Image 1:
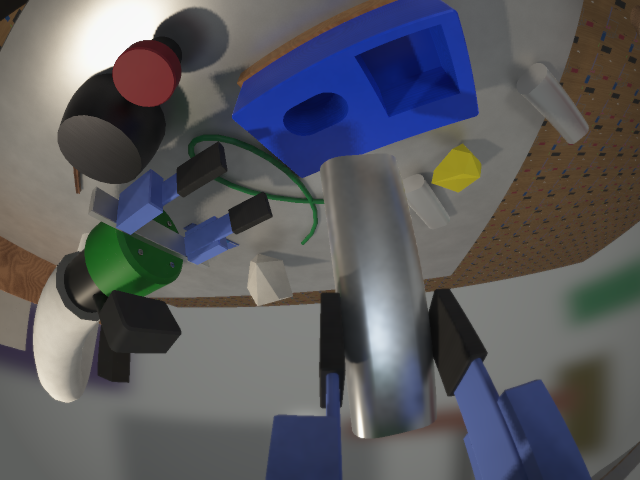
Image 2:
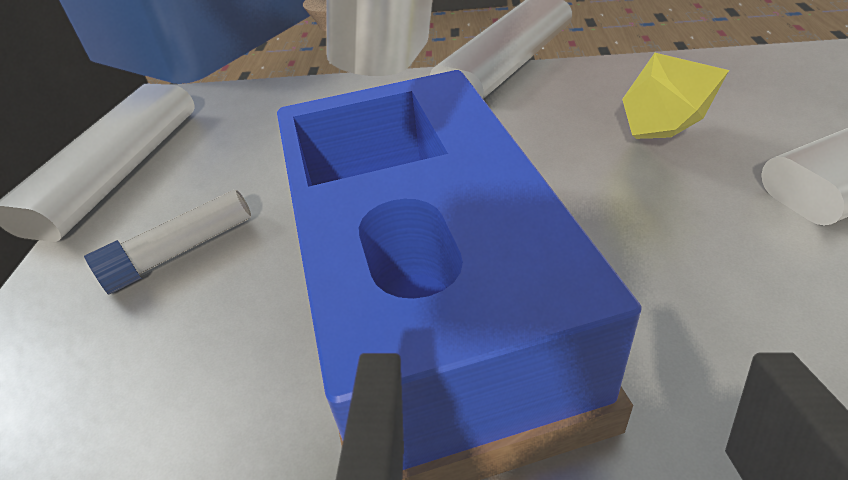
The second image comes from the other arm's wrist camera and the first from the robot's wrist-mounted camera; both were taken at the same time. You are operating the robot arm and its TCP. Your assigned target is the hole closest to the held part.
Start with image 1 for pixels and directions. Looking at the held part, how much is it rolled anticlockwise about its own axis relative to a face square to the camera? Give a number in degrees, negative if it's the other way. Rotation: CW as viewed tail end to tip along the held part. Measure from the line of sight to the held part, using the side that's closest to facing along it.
-13
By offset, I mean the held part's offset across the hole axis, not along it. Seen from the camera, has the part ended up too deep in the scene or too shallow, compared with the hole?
Too shallow
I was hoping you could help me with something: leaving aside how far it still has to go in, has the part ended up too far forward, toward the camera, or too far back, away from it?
forward
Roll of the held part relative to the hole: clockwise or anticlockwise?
Clockwise
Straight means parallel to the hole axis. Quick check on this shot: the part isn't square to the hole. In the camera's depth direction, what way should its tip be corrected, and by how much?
Away from the camera, 11°
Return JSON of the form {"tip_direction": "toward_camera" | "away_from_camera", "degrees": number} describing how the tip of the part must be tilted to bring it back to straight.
{"tip_direction": "away_from_camera", "degrees": 11}
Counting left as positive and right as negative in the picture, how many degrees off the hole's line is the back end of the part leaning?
-4°
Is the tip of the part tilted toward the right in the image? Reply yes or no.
no
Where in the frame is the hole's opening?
x=315, y=115
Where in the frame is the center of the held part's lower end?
x=359, y=166
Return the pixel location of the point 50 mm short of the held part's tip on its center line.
x=379, y=281
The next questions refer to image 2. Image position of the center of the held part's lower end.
x=380, y=45
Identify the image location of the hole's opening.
x=408, y=243
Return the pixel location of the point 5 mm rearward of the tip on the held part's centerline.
x=381, y=24
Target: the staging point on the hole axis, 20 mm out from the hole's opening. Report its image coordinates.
x=399, y=183
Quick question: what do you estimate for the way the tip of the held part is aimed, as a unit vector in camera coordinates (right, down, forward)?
[-0.11, 0.76, 0.64]
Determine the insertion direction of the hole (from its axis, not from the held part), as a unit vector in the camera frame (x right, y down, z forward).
[0.09, 0.73, 0.68]
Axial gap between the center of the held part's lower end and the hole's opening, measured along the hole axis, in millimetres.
45.6 mm
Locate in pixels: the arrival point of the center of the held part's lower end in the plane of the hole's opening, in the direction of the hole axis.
x=402, y=197
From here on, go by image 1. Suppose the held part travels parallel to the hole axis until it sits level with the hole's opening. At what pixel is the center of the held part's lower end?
x=349, y=104
